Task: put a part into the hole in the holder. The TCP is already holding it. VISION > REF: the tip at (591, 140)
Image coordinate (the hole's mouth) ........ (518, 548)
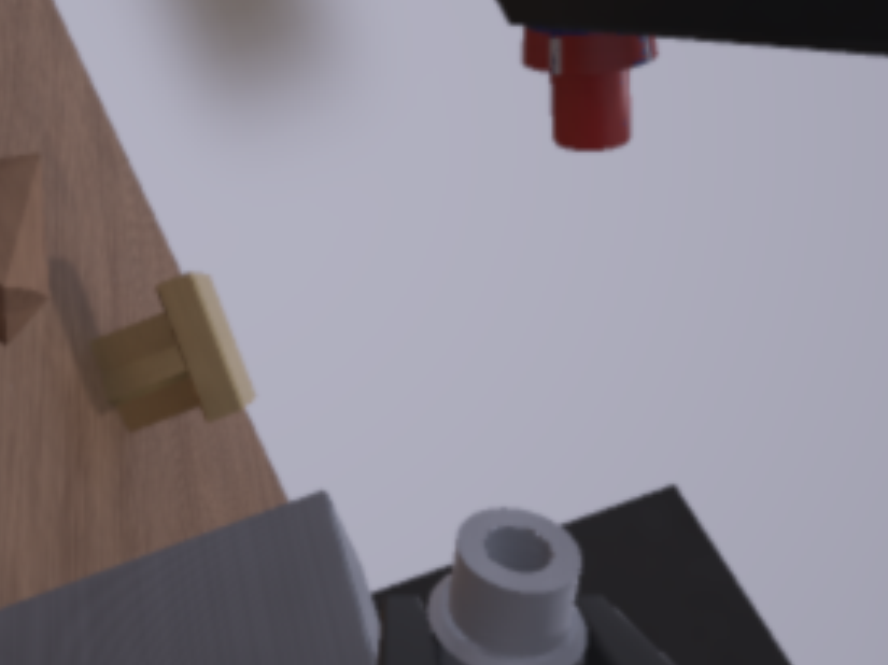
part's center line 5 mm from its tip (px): (588, 67)
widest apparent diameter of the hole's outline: 69 px
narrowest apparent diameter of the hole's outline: 44 px
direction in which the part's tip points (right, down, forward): [0.13, 0.95, 0.28]
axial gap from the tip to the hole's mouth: 37.2 mm
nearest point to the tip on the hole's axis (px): (585, 124)
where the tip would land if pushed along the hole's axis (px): (521, 570)
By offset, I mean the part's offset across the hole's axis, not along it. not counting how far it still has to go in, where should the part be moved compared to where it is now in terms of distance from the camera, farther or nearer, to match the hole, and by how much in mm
farther, 2.5 mm
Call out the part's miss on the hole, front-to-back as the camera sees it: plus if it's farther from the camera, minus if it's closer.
-2.5 mm
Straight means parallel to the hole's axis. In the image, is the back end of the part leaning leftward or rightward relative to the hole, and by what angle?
Leftward, 11°
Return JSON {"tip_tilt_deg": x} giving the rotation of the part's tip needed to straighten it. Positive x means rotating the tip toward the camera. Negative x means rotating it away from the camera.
{"tip_tilt_deg": -5}
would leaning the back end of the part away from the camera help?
no
